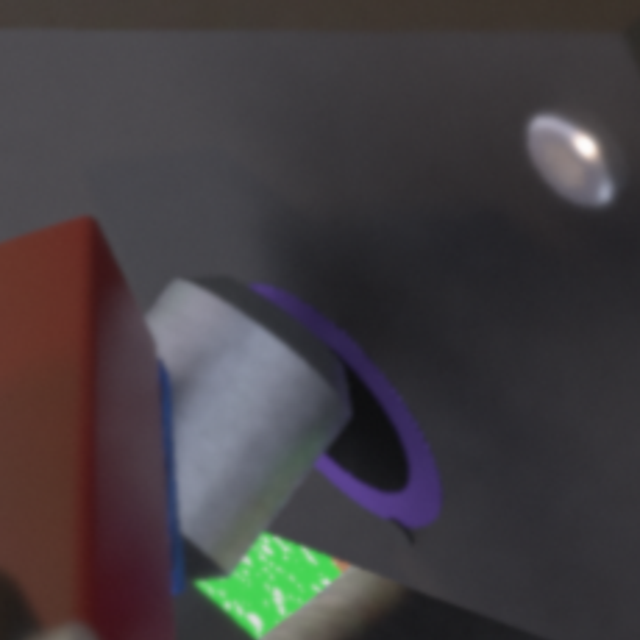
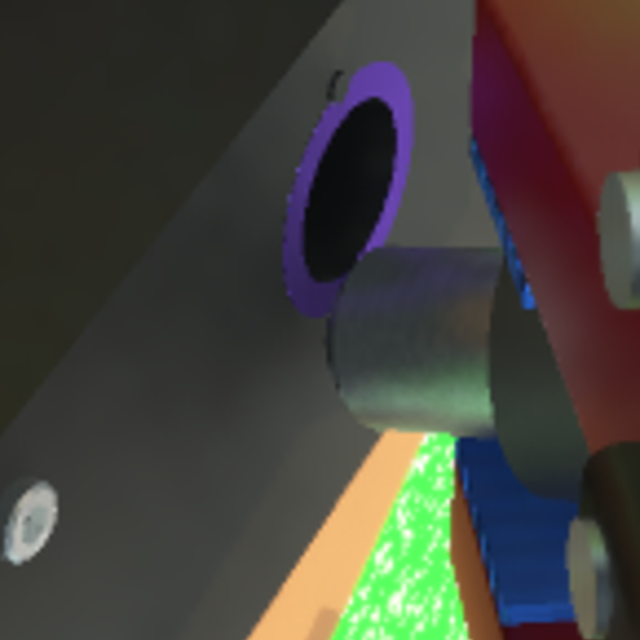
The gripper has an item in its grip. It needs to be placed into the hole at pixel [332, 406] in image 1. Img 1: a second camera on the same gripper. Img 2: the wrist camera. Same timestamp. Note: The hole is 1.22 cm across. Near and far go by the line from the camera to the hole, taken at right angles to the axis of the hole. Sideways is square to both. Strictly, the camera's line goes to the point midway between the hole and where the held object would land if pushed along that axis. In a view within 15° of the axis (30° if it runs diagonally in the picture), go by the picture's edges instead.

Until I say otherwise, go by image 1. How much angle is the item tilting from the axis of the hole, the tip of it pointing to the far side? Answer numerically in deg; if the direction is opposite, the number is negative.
-12.4
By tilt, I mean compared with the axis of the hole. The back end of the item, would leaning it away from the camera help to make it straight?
No
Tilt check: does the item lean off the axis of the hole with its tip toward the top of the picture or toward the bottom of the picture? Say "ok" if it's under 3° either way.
Up
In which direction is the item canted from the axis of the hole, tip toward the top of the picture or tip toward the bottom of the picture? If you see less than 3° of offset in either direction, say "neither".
Up
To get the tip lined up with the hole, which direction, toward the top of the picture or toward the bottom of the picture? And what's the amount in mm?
5 mm down
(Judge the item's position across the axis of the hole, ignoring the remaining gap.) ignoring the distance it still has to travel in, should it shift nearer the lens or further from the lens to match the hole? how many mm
further from the lens, 8 mm
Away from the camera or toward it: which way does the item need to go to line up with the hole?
away
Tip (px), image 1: (280, 323)
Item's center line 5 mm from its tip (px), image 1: (223, 397)
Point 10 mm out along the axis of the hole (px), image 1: (201, 515)
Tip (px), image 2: (360, 336)
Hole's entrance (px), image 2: (350, 191)
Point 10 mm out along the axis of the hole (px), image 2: (496, 236)
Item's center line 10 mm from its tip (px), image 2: (501, 343)
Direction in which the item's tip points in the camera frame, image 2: [-0.76, -0.04, 0.65]
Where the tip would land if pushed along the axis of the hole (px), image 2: (328, 325)
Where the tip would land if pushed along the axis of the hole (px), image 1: (311, 297)
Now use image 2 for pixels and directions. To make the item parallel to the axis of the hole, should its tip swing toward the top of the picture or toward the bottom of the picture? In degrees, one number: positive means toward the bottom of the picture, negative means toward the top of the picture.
-14.4
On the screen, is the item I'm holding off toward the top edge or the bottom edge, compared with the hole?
bottom
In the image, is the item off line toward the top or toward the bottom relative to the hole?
Toward the bottom
